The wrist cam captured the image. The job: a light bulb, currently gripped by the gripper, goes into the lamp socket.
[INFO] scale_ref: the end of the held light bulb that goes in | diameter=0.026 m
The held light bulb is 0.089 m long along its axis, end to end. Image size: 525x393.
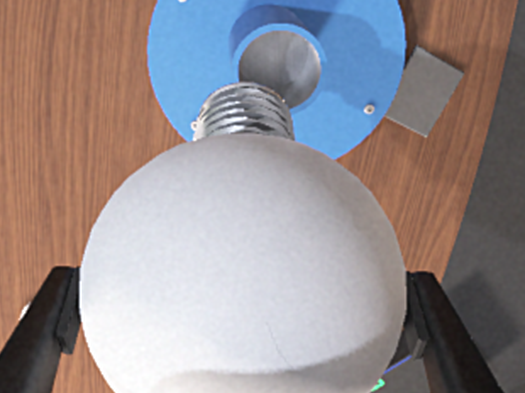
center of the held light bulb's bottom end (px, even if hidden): (244, 121)
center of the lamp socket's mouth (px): (279, 71)
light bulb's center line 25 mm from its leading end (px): (244, 178)
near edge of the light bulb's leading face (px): (232, 84)
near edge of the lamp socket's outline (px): (269, 31)
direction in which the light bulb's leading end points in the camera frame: [0.00, -0.43, 0.90]
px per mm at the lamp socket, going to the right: 3.1
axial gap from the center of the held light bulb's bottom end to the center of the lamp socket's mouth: 31.8 mm
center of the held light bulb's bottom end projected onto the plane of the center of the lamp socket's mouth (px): (239, 87)
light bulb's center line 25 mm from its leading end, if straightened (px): (250, 159)
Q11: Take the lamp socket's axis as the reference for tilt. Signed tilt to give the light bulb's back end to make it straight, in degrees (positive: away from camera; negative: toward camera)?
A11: -10°
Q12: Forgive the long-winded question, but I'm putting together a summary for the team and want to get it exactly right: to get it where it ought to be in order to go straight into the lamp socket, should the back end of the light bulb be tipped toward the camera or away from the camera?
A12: Toward
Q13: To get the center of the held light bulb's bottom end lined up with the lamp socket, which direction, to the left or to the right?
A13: right
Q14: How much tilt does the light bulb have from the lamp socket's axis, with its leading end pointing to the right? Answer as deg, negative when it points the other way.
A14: 6
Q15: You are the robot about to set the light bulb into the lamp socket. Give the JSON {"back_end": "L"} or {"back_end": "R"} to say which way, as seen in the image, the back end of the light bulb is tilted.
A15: {"back_end": "L"}
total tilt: 12 degrees
